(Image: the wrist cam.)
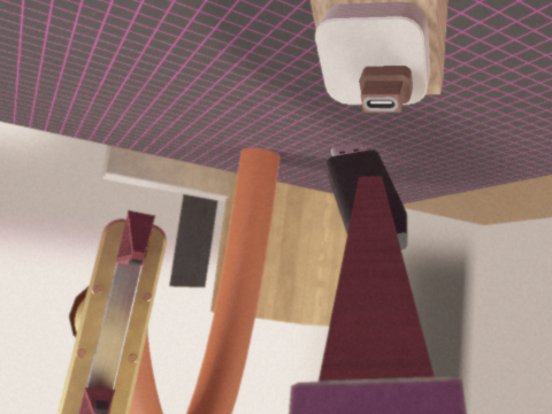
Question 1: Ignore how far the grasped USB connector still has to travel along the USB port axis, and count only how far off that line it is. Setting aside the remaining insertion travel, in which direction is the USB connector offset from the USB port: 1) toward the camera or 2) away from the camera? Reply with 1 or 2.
1
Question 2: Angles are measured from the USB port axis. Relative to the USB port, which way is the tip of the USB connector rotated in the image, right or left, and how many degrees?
Left, 23 degrees
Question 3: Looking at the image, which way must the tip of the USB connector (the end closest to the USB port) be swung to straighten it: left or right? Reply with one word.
right
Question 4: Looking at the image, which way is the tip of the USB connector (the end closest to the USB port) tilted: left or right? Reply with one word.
left
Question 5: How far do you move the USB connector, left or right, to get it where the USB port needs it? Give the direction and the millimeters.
5.4 mm right
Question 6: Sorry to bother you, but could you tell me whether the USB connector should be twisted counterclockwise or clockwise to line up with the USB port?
Counterclockwise
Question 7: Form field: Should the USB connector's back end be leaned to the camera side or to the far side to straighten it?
The back end should be leaned 11° to the far side.
